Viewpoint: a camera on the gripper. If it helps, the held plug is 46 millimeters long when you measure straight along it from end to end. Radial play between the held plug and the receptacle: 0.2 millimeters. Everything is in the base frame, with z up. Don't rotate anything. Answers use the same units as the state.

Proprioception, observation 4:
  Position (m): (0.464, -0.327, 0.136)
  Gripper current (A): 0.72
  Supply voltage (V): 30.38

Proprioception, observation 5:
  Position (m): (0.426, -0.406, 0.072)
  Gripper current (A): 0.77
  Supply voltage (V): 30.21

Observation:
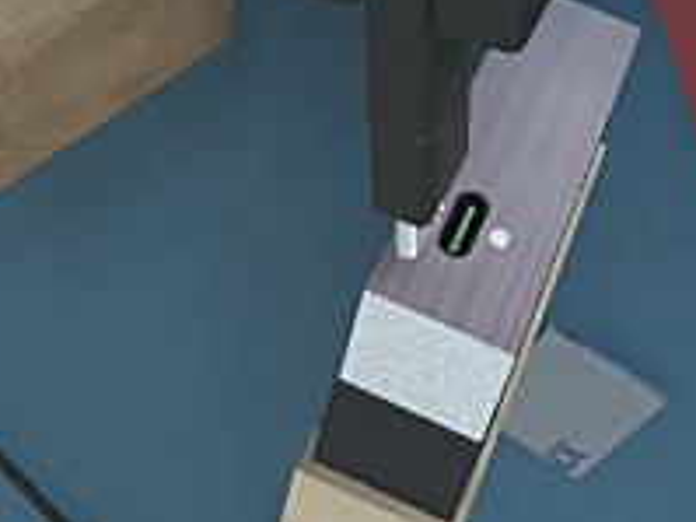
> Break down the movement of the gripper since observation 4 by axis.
(-0.038, -0.079, -0.064)
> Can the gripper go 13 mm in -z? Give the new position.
(0.426, -0.406, 0.059)
